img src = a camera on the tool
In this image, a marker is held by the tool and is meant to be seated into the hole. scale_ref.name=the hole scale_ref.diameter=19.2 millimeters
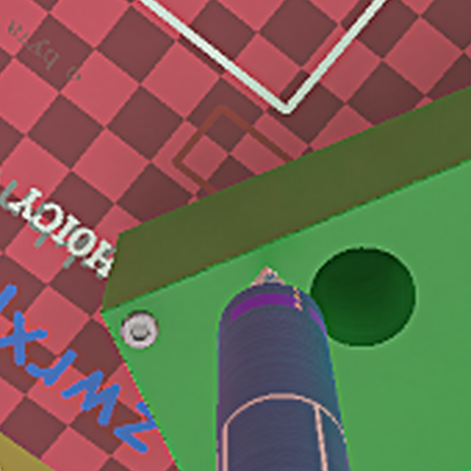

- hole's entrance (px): (362, 297)
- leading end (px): (267, 272)
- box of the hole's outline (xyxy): [309, 247, 416, 346]
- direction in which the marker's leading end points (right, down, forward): [-0.02, -0.25, 0.97]
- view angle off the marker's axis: 21 degrees
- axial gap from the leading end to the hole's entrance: 2.3 mm
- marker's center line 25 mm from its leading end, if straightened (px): (271, 330)
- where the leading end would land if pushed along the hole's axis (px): (266, 267)
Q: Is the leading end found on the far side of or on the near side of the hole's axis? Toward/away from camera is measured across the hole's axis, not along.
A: near side
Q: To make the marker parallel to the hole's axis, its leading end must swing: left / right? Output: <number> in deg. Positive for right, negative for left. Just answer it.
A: 0
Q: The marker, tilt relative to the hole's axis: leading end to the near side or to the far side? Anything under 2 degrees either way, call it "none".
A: none
